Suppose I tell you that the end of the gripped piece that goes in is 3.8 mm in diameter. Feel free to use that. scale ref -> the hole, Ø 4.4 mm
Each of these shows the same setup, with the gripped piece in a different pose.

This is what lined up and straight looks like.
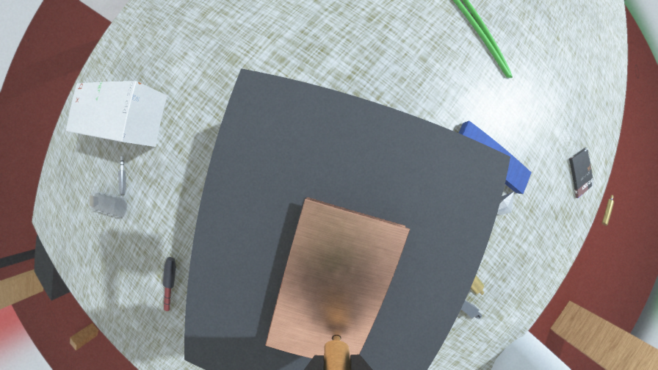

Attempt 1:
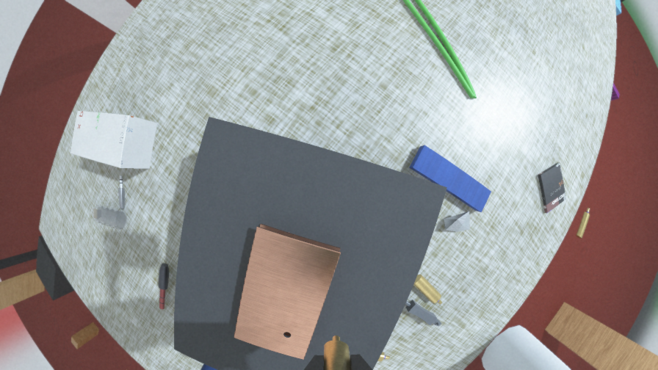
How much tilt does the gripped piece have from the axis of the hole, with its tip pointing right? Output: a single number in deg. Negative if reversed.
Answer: 0

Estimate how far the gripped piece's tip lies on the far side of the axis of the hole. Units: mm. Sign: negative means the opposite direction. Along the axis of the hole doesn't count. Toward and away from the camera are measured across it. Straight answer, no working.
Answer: -22.1
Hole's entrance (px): (287, 334)
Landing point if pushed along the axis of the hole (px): (335, 312)

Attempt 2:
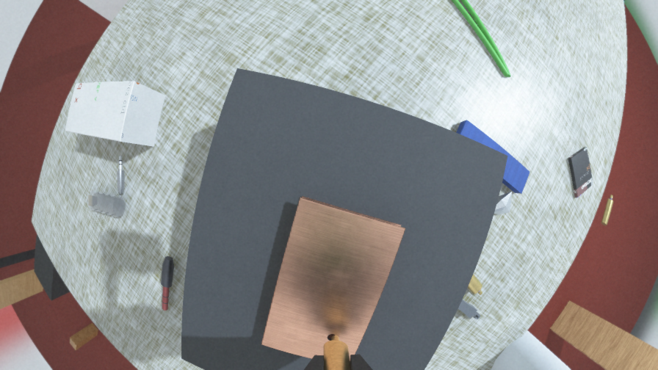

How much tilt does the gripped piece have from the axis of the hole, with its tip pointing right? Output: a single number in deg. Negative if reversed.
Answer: -1

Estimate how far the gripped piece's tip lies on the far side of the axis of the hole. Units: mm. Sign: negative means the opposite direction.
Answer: 0.2
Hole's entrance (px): (332, 337)
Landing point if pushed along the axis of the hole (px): (335, 337)

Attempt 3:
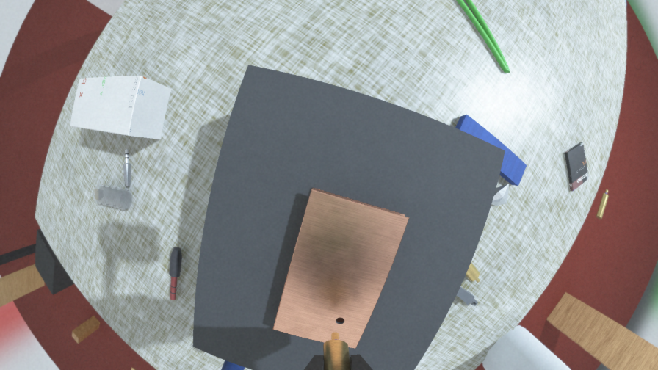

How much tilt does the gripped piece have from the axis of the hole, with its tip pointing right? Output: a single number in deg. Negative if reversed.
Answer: -1
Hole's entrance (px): (340, 320)
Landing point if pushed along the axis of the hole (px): (334, 321)

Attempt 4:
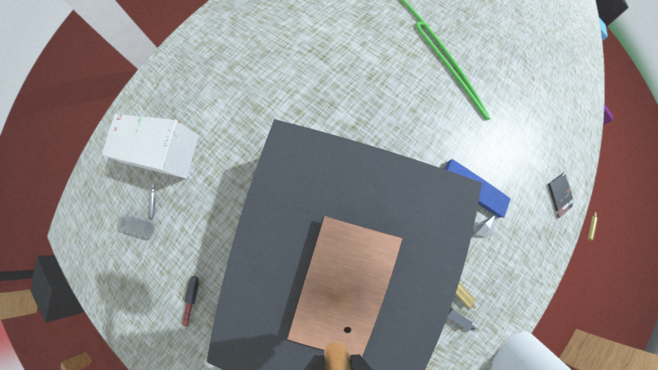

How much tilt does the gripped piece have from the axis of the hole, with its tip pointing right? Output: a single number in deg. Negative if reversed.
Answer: 0

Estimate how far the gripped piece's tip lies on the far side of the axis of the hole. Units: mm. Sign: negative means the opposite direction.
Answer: -3.5
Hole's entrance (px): (347, 330)
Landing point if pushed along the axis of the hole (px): (335, 326)

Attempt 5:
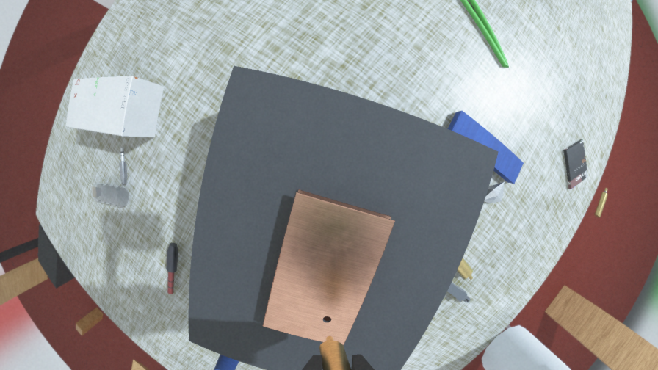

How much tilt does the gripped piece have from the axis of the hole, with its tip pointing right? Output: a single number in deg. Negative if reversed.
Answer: -8

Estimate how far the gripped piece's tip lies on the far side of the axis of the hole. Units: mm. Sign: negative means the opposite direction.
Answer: 1.2
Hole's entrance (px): (327, 319)
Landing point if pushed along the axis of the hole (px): (329, 321)

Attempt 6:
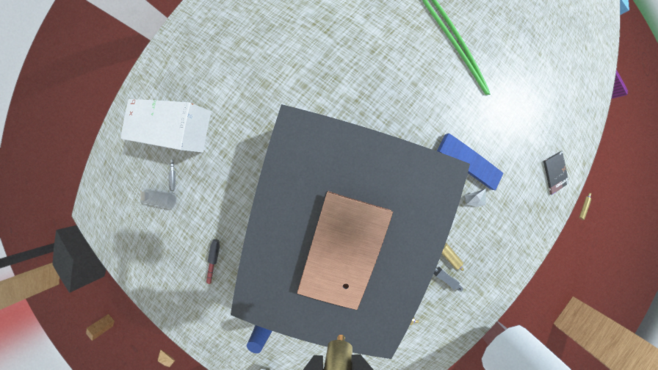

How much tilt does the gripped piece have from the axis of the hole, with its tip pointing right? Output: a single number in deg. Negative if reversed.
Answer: 3

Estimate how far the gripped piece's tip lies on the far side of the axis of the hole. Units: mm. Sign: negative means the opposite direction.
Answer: -4.1
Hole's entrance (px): (345, 286)
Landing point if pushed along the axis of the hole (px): (341, 281)

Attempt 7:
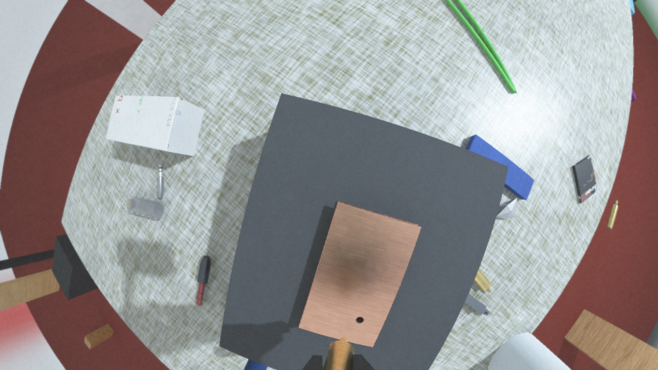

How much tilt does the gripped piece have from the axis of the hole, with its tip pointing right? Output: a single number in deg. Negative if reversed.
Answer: 4

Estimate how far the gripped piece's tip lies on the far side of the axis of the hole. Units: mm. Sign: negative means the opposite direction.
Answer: -2.5
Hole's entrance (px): (359, 320)
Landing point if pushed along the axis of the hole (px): (344, 317)
